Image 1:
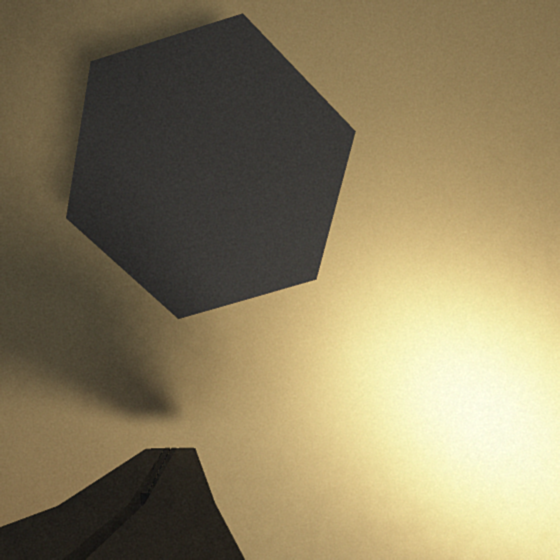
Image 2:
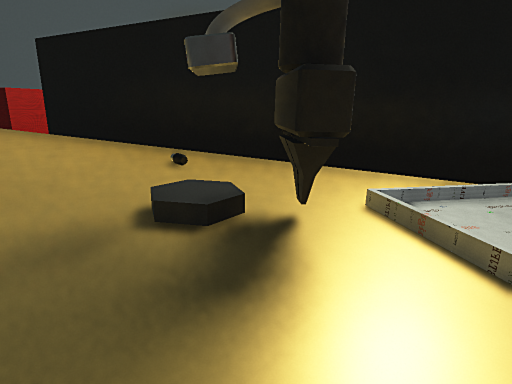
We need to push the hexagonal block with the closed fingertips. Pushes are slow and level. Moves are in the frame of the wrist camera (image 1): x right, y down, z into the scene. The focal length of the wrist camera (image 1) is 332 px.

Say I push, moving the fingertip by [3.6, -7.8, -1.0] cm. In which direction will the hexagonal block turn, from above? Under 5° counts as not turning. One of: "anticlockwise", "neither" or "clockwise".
anticlockwise

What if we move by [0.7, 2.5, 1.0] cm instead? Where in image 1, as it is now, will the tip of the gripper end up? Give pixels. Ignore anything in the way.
[199, 505]
